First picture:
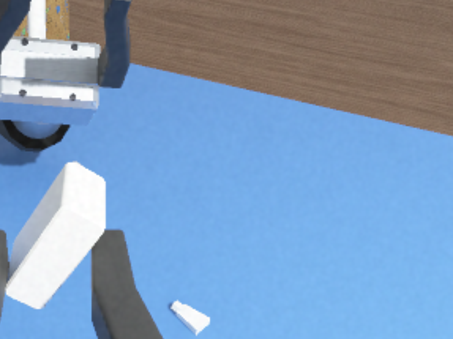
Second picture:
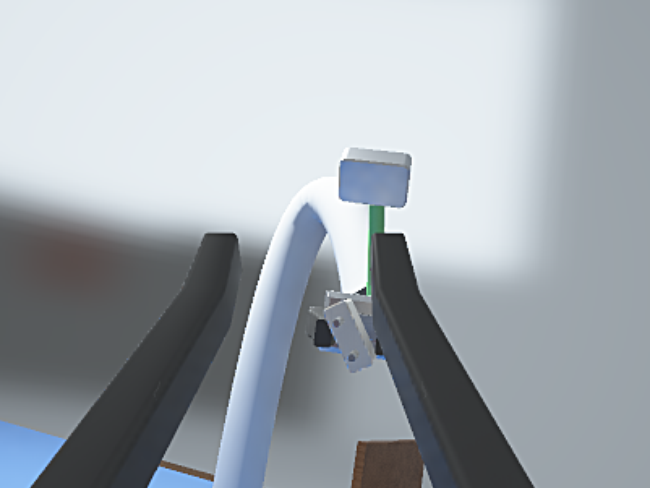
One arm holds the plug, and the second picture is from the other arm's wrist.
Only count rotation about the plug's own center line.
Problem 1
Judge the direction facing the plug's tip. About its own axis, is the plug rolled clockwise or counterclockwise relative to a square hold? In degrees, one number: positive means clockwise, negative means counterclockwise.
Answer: -32
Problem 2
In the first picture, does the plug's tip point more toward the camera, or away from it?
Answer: Away
